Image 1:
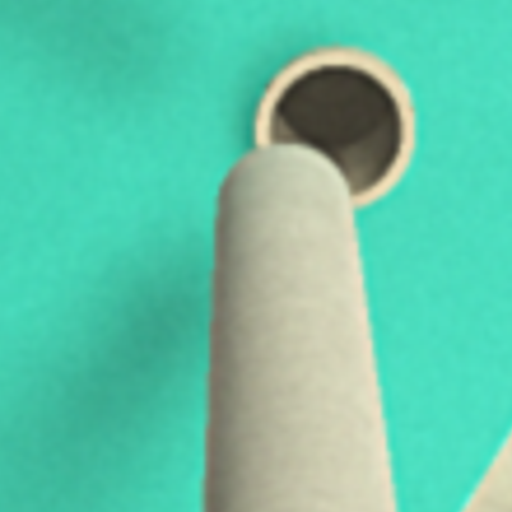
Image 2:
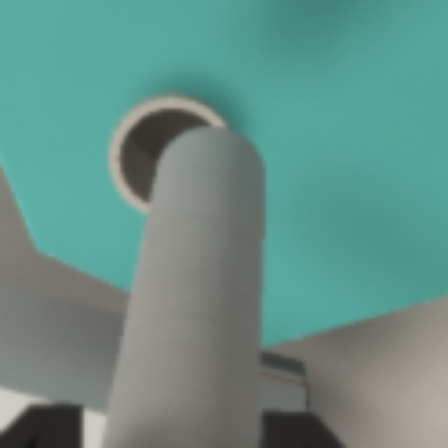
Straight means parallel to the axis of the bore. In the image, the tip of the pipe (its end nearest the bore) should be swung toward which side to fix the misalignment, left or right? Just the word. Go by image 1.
right
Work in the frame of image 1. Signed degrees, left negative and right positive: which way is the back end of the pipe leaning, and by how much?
+2°
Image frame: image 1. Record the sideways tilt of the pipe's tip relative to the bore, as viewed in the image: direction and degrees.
Left, 2°
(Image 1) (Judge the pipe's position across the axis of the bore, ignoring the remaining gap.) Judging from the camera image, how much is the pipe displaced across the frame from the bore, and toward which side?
5.1 mm toward the left
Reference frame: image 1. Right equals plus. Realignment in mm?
5.1 mm
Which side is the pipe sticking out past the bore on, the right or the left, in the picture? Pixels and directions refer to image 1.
left
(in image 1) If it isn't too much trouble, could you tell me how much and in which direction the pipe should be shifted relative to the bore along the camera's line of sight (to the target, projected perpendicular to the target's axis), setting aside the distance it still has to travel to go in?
3.2 mm toward the camera
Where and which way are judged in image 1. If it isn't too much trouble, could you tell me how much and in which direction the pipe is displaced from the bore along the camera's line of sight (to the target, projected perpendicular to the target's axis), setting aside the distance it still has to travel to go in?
3.2 mm away from the camera
